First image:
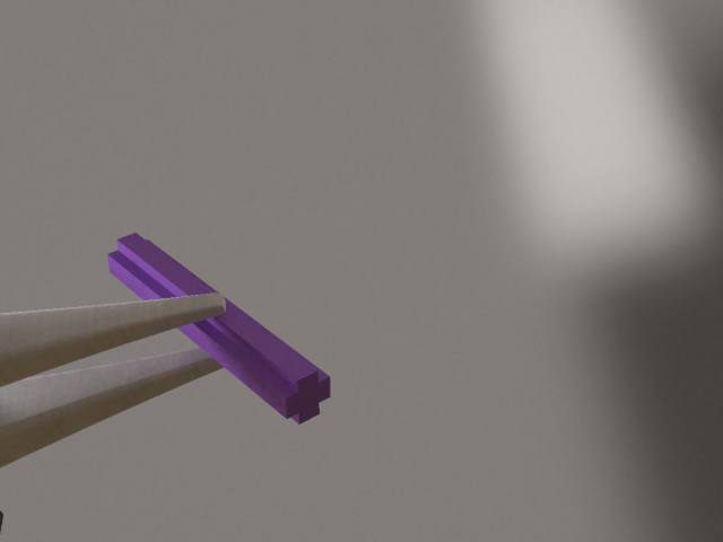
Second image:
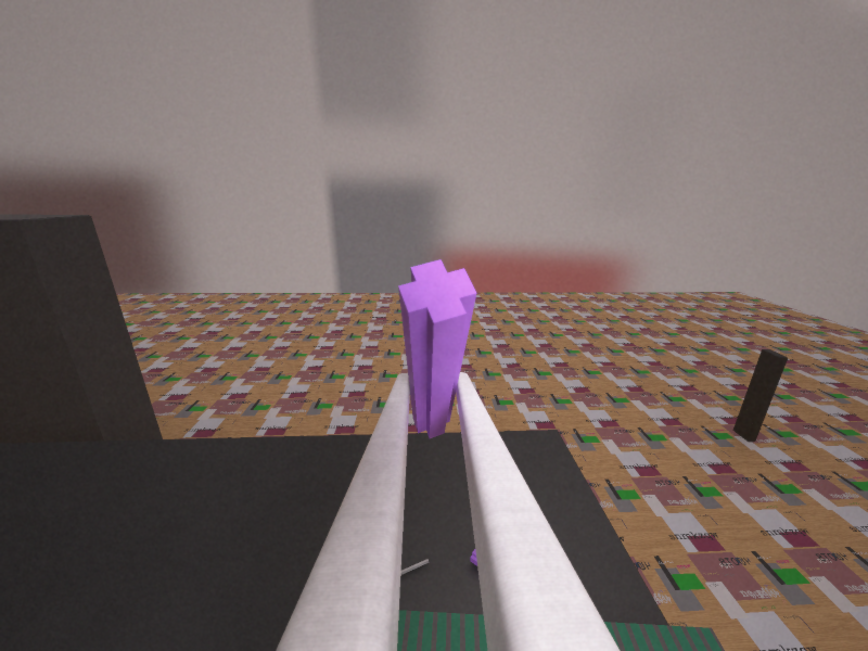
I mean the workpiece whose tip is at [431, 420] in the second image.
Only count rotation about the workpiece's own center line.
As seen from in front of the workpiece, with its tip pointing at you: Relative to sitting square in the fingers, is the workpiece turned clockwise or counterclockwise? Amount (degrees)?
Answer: Clockwise, 19°
